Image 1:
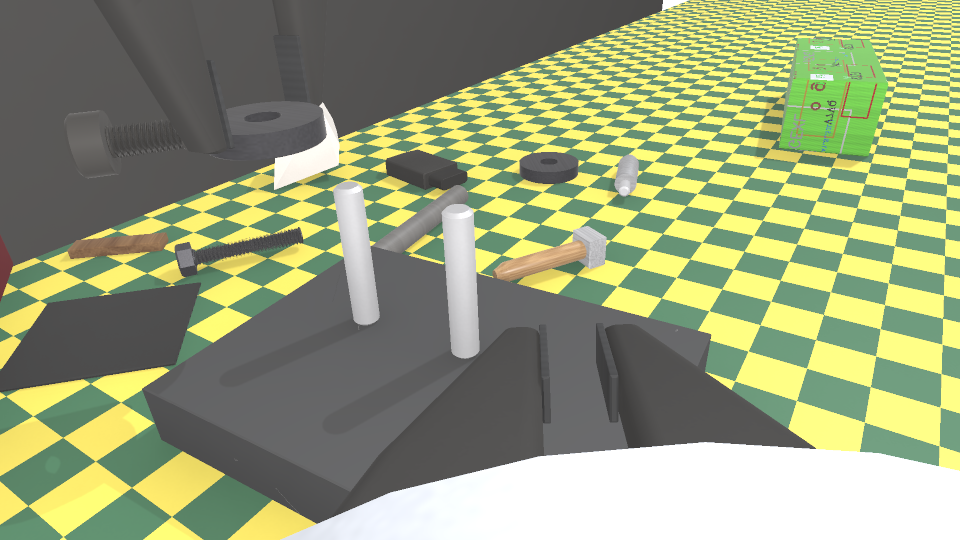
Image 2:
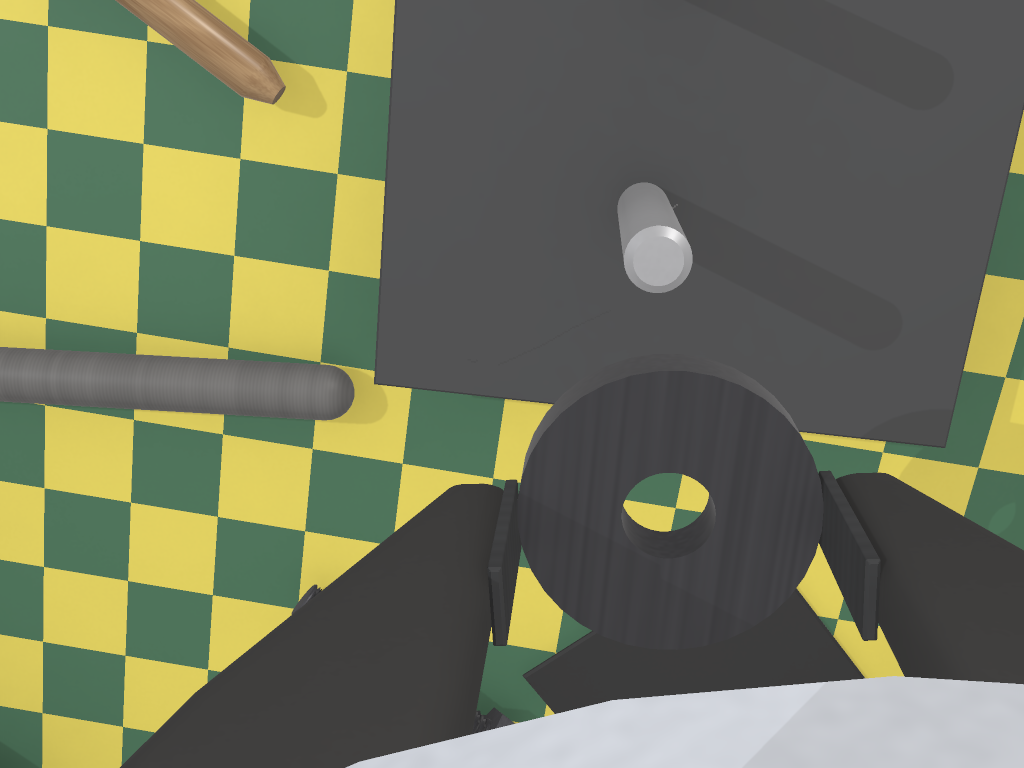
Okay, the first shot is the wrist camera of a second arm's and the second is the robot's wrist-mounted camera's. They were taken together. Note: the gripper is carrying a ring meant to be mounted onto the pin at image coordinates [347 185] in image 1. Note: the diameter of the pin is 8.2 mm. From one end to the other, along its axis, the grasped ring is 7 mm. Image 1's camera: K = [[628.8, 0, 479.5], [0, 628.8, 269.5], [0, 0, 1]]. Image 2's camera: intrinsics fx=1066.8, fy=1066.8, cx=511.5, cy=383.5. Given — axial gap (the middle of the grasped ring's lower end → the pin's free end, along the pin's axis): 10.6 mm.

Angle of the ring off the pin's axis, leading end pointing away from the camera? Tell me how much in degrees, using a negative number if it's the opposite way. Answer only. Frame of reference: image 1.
0.1
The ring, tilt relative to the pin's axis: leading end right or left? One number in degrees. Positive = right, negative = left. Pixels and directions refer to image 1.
0.1
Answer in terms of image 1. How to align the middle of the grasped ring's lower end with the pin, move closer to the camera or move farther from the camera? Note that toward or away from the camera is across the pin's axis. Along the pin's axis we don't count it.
closer
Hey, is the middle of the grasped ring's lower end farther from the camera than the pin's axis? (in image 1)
yes
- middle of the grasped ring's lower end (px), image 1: (267, 141)
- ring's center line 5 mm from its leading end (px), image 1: (264, 123)
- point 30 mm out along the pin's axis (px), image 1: (331, 76)
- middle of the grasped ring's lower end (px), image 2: (664, 491)
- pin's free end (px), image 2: (658, 261)
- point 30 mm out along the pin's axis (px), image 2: (676, 322)
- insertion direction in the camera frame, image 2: [0.08, -0.30, 0.95]
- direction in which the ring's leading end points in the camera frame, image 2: [0.07, -0.30, 0.95]
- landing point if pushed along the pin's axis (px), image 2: (659, 457)
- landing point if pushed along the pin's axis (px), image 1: (274, 176)
